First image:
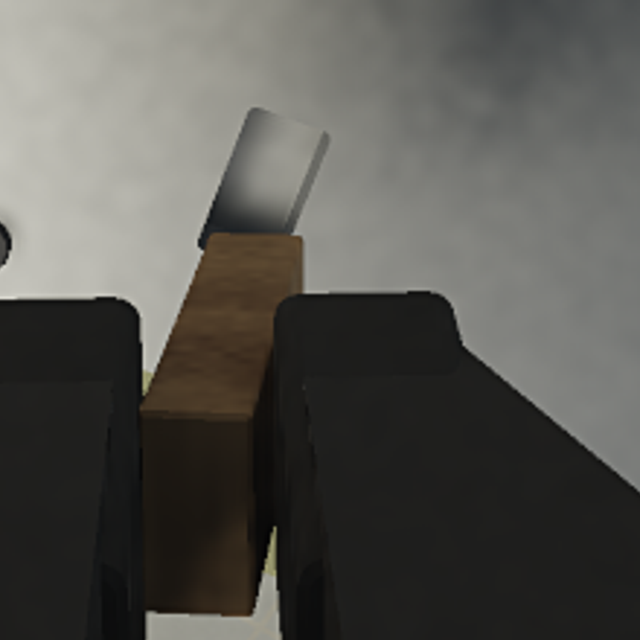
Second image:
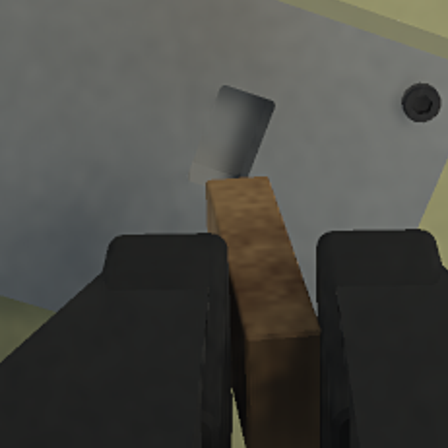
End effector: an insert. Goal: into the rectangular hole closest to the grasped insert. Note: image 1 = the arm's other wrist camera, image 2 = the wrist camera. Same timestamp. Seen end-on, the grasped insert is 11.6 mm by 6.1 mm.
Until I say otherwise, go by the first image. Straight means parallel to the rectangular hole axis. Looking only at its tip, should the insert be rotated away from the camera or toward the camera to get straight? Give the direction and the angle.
Toward the camera, 2°
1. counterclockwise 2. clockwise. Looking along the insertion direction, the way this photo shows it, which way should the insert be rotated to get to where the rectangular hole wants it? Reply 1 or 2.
2
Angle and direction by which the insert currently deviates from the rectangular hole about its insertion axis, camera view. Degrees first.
21° counterclockwise
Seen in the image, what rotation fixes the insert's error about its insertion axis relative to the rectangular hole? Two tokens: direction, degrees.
clockwise 21
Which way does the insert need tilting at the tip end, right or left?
Left
